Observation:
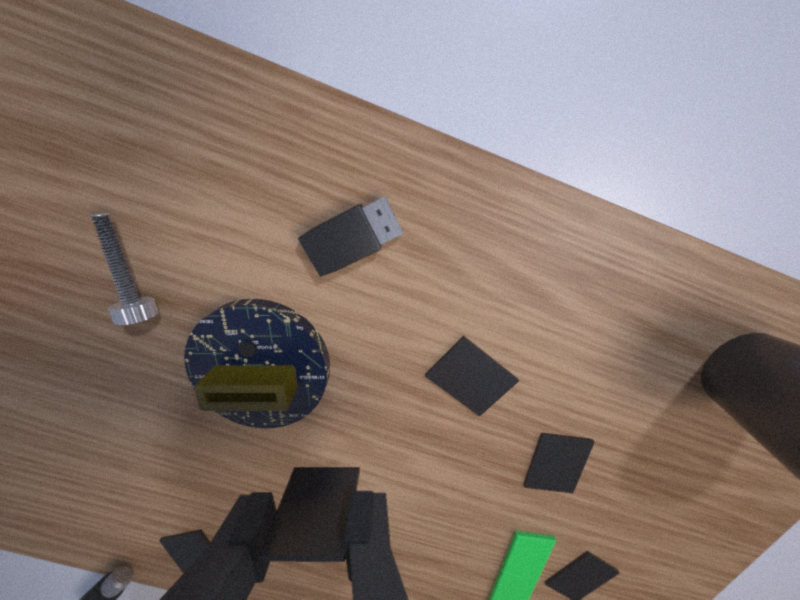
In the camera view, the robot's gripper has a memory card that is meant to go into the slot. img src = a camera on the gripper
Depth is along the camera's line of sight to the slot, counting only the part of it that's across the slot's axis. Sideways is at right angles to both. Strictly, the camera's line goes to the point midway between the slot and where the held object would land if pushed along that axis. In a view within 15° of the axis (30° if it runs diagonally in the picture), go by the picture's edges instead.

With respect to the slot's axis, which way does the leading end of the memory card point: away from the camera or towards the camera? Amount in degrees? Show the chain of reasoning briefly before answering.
If it were straight, the memory card would be seen about 47° from end-on
It's seen about 46° from end-on
Its back end leans 47 - 46 = 1° towards the camera, so its leading end points away from the camera
So: Away, 1 degree
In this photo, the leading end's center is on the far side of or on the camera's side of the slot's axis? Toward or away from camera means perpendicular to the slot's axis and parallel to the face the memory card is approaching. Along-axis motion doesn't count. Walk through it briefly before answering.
Leading end at (327, 468), slot at (240, 398)
Gap along the axis ≈ 10.5 mm
Pushed straight in, it lands at (332, 447)
Its miss has a component of 12.0 px away from the camera
Scale that way ≈ 2.1 px/mm
Offset = 12.0 / 2.1 = 5.7 mm
So: Far side
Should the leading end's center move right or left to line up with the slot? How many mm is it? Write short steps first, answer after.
Leading end at (327, 468), slot at (240, 398)
Gap along the axis ≈ 10.5 mm
Pushed straight in, it lands at (332, 447)
Its miss has a component of 104.1 px right
Scale that way ≈ 2.66 px/mm
Offset = 104.1 / 2.66 = 39.1 mm
So: Left, 39.1 mm
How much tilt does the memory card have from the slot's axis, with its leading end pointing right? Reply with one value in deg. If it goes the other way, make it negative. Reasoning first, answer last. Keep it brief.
Leading end at (327, 468)
30 mm back along its center line: (303, 552)
If it were straight, that would be at (304, 553)
The difference has a component of 1.9 px left
At about 3.5 px/mm, that's 1.9 / 3.5 = 0.5 mm
Its back end leans asin(0.5 / 30) = 1° that way, so its leading end points right
So: 1
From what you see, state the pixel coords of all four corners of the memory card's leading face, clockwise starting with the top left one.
(294, 466), (359, 466), (360, 471), (294, 471)
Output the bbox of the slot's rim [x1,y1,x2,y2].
[205, 394, 276, 402]
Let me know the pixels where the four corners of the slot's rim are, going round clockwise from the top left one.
(205, 394), (274, 394), (276, 402), (207, 402)
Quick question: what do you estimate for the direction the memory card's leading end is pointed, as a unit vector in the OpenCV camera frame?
[0.03, -0.33, 0.94]
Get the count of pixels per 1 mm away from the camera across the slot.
2.2
